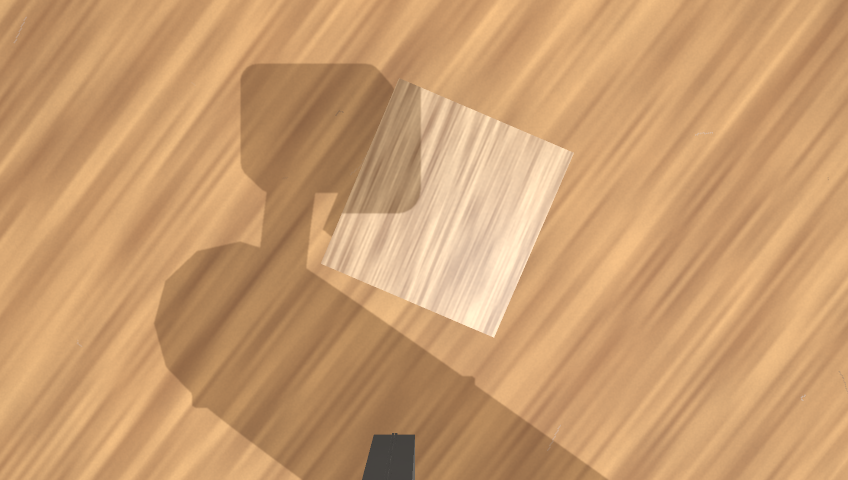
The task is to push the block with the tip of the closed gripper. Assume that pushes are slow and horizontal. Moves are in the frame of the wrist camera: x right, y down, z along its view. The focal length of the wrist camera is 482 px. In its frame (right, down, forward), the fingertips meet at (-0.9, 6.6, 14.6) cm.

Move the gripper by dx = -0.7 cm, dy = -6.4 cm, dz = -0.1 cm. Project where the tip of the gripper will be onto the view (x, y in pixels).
(370, 247)

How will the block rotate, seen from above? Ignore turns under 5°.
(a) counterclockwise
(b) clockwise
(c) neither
b
